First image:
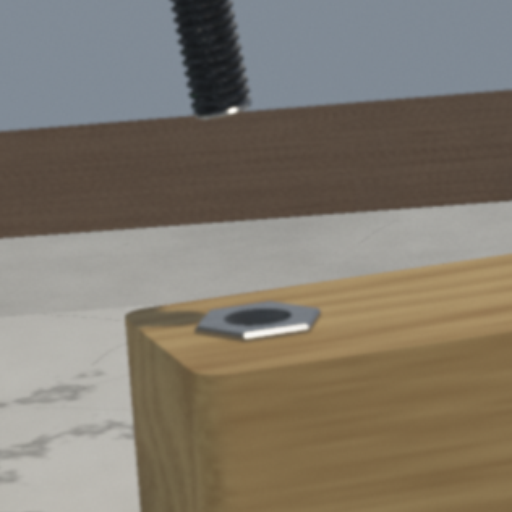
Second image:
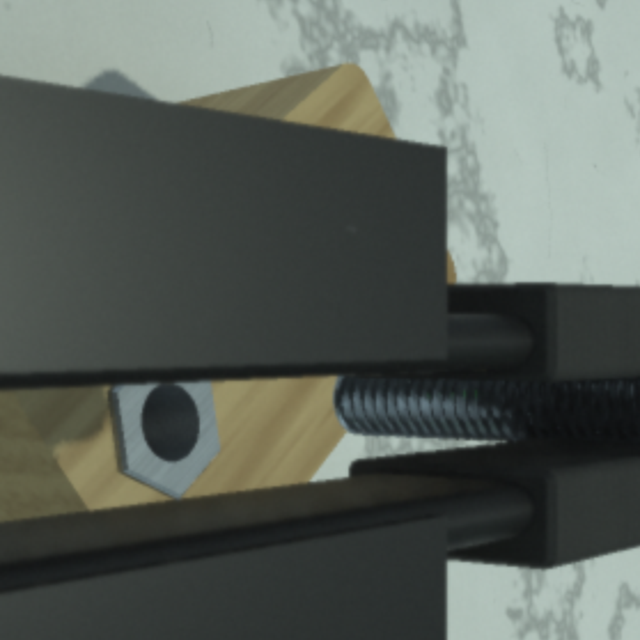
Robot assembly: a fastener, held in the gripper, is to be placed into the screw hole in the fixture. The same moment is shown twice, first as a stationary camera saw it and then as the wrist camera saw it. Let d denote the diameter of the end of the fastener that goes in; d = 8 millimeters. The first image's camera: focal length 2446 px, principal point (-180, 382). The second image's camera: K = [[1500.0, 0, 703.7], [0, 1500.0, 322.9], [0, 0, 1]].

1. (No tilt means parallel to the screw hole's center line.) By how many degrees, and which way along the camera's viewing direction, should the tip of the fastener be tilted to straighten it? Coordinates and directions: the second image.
5.5° toward the camera
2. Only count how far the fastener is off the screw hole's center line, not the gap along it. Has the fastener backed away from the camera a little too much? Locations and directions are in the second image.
No
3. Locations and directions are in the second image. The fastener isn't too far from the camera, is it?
No, it isn't.
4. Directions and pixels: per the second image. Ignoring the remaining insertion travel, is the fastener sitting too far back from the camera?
No.
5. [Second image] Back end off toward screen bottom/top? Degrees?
Toward screen bottom, 6.6°
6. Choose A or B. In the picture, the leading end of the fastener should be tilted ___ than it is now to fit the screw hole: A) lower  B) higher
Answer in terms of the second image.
A
